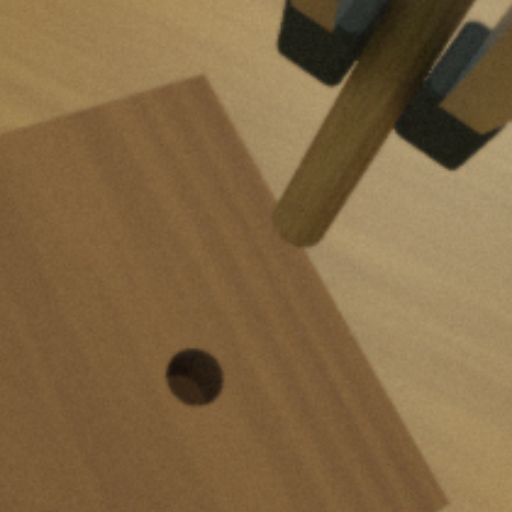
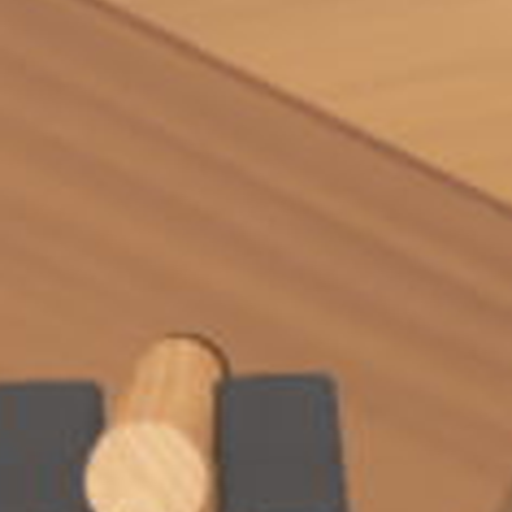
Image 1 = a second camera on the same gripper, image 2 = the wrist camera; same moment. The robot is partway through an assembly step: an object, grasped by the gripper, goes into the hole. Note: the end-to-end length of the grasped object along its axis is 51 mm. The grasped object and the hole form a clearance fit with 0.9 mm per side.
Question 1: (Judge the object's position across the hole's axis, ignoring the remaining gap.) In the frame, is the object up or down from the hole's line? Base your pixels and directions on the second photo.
It's up from the line in the frame.

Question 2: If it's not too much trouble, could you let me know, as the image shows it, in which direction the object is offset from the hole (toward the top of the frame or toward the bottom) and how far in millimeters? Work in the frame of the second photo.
Toward the top of the frame, 7.8 mm

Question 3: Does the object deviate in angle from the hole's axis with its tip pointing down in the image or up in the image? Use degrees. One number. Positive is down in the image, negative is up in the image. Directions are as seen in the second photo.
4

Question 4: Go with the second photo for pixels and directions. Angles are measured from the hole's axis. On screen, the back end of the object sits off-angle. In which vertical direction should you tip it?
Down

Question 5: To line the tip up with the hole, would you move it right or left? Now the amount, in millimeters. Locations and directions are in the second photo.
Right, 0.3 mm

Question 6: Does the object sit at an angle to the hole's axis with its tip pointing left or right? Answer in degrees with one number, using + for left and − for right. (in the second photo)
-2

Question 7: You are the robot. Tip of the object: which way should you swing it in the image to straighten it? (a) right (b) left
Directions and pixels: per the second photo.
b
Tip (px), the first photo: (298, 223)
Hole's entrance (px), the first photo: (195, 377)
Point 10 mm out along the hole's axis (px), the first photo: (210, 353)
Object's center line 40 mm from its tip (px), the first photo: (417, 25)
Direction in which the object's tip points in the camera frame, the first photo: [-0.25, 0.63, 0.73]
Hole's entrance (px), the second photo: (183, 380)
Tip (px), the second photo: (177, 383)
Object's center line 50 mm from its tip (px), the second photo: (146, 480)
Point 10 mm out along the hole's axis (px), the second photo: (183, 400)
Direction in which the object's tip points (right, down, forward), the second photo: [0.03, -0.06, 1.00]
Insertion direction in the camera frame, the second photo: [0.00, -0.14, 0.99]
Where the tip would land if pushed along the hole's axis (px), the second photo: (180, 301)
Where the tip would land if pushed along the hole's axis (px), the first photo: (221, 339)
